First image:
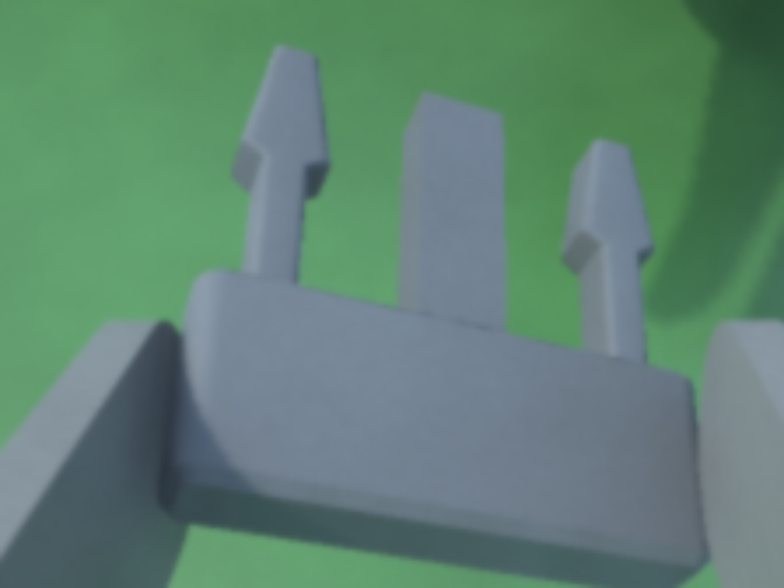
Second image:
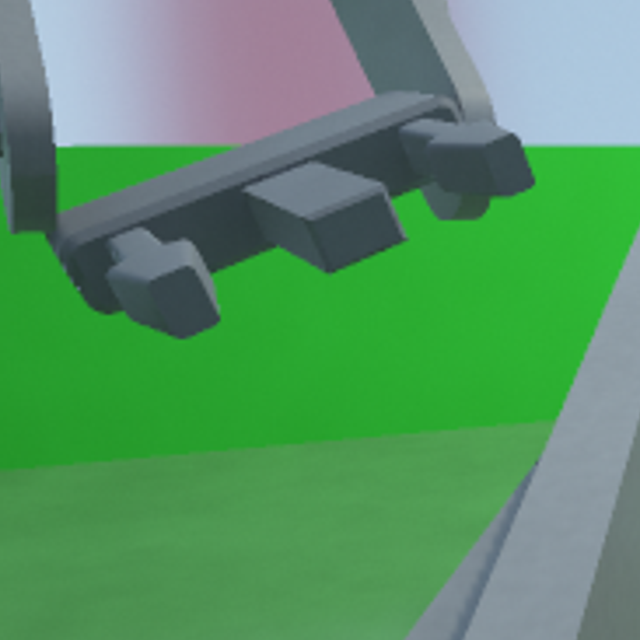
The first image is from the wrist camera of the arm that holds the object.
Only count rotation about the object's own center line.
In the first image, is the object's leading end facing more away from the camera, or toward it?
away
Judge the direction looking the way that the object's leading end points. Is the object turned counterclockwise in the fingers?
no
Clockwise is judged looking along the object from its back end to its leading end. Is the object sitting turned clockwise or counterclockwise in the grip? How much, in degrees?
clockwise, 22°
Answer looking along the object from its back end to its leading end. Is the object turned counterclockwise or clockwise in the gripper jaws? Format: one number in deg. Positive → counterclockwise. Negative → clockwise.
-22
